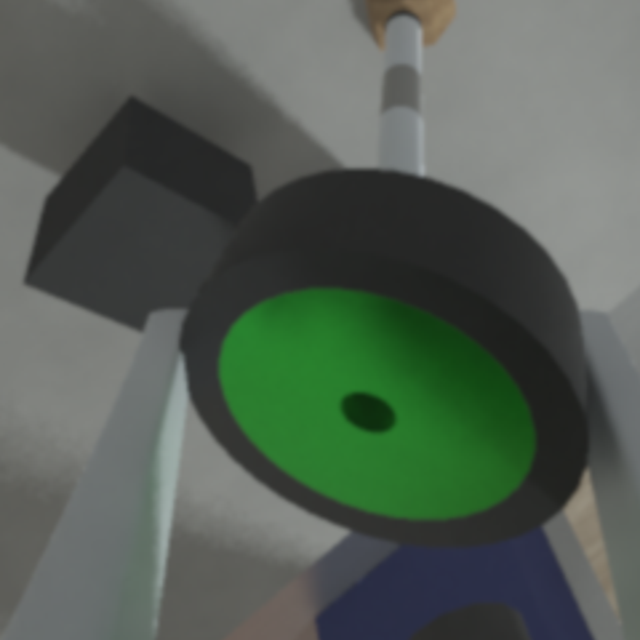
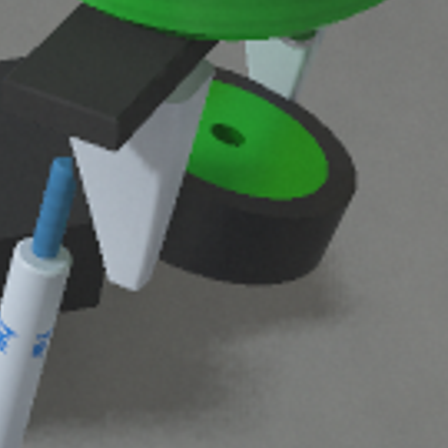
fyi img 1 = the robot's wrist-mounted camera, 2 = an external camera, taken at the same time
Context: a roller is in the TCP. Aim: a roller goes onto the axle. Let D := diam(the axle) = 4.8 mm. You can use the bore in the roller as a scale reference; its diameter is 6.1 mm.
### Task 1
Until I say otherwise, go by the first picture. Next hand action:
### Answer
Tilt the roller's tail end 10 deg right and 4 deg away from the camera, pivoting on its leading end. Move the roller 22.9 mm away from the camera. Then push it straight on.
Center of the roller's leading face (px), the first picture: (393, 313)
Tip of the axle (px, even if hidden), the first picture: (393, 398)
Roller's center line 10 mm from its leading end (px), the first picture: (375, 382)
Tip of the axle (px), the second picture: (68, 162)
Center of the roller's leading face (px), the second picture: (196, 204)
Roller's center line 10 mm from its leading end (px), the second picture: (219, 154)
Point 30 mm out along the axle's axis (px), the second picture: (107, 15)
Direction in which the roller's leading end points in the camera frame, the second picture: [-0.27, 0.78, 0.57]
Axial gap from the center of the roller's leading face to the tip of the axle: 4.0 mm
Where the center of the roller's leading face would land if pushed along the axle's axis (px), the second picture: (190, 223)
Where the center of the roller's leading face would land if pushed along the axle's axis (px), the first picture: (394, 287)
